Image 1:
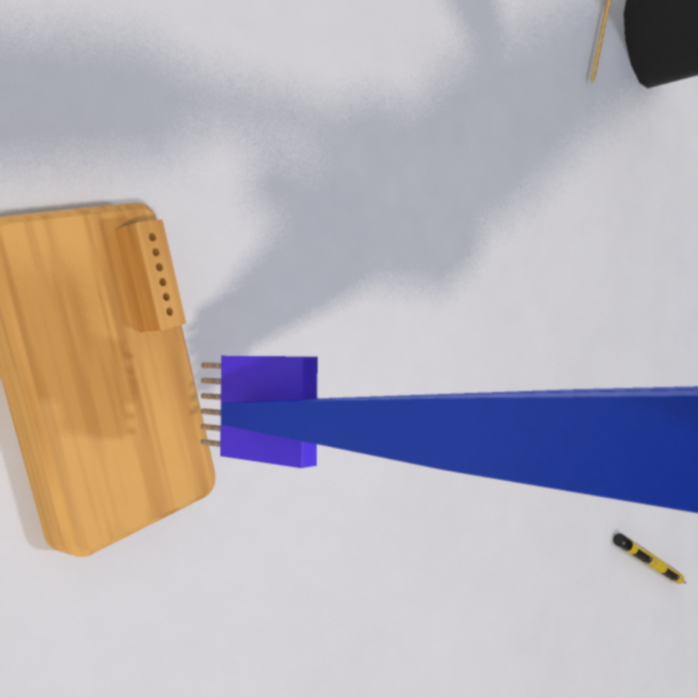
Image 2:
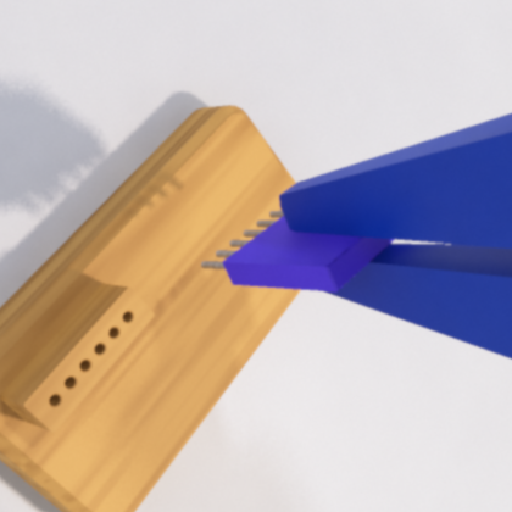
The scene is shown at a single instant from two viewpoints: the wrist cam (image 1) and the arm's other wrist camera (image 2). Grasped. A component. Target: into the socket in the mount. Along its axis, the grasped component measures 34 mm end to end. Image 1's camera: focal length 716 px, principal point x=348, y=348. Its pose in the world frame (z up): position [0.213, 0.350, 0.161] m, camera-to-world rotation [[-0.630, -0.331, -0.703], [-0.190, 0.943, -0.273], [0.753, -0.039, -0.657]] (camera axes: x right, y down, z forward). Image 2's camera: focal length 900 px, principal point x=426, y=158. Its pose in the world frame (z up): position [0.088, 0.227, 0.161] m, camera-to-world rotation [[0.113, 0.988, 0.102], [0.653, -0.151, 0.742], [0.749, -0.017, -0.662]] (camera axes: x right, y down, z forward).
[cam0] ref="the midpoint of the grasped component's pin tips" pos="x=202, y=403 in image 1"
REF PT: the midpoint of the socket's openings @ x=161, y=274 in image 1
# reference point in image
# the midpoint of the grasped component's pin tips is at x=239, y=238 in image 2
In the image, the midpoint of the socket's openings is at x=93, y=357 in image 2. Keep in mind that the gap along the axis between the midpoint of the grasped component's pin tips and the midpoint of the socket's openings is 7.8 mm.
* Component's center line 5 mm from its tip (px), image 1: x=216, y=404
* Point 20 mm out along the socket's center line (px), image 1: x=216, y=264
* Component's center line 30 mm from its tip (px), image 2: x=358, y=240
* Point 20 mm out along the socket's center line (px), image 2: x=159, y=374
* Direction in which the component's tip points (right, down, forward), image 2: [-0.77, 0.04, 0.64]
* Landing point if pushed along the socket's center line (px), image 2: x=213, y=236
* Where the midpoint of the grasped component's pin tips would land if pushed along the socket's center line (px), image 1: x=182, y=403
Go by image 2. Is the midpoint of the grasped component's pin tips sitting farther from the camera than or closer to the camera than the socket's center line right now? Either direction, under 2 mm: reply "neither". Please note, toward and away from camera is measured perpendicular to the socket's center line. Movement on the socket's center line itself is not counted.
Farther
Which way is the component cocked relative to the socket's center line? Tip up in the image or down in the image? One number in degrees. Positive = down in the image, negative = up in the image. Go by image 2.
2
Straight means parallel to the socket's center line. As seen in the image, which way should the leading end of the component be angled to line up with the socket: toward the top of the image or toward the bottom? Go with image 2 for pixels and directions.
top
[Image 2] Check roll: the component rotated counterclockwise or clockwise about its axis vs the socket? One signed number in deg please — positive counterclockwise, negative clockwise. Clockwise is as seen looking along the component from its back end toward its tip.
-15
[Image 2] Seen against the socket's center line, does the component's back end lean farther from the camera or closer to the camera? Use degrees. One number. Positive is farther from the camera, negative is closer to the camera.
1
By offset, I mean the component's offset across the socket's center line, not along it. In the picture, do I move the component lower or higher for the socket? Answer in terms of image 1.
Move it higher in the picture.
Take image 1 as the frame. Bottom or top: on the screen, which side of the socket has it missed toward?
bottom
